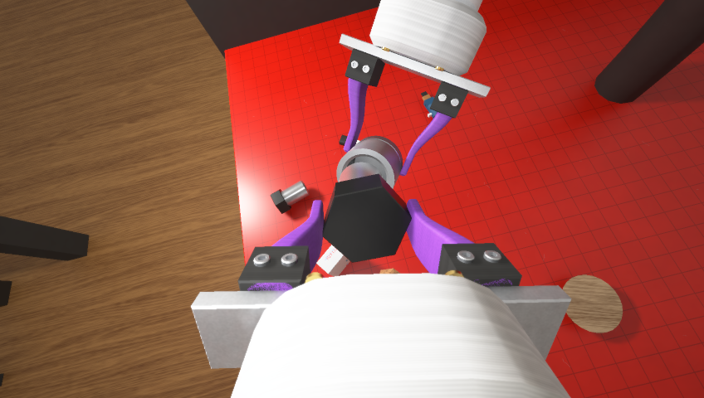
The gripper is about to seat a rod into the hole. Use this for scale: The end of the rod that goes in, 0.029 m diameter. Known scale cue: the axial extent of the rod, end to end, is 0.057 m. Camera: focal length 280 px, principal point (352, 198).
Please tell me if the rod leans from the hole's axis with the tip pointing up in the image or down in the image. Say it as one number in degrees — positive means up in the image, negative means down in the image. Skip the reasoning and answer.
-3

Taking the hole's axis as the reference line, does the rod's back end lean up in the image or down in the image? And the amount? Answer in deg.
up, 3 deg

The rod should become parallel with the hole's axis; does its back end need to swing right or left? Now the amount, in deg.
left, 19 deg

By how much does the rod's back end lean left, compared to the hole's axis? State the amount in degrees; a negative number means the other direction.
-19
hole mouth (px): (364, 177)
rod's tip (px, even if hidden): (360, 182)
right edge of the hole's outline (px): (385, 180)
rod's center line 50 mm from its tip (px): (365, 219)
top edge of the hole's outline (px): (365, 157)
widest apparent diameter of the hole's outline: 43 px
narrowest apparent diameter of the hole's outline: 38 px
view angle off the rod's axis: 22 deg
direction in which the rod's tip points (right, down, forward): [-0.02, -0.42, 0.91]
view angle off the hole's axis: 28 deg
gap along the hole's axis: 0.84 cm
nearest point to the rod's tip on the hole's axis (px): (361, 182)
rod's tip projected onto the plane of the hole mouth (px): (364, 177)
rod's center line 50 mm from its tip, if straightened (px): (332, 221)
